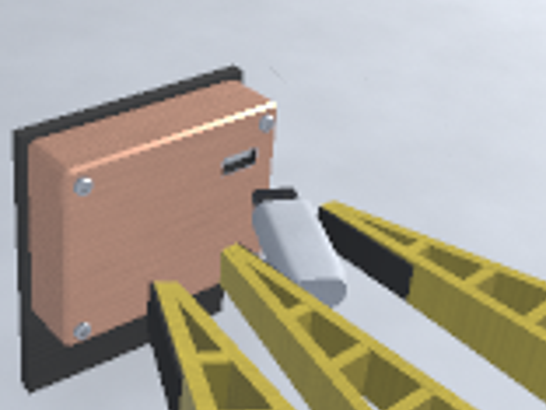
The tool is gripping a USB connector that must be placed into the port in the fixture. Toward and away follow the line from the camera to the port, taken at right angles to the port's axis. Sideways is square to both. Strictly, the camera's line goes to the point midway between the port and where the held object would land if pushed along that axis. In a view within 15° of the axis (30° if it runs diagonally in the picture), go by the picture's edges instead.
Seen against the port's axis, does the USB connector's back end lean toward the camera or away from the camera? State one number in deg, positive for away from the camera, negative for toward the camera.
-27
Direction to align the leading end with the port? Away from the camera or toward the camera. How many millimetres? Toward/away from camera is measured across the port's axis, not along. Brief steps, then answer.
Leading end at [272, 195], port at [239, 161]
Gap along the axis ≈ 18.9 mm
Pushed straight in, it lands at [230, 166]
Its miss has a component of 4.6 px toward the camera
Scale that way ≈ 2.14 px/mm
Offset = 4.6 / 2.14 = 2.1 mm
Answer: 2.1 mm away
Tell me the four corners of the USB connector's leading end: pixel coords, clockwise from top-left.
[252, 189], [293, 186], [292, 200], [251, 204]
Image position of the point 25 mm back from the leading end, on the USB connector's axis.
[292, 238]
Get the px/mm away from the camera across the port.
2.1
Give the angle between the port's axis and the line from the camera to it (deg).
51
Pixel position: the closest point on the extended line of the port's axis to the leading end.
[281, 189]
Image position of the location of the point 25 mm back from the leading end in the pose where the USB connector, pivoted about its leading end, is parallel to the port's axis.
[334, 236]
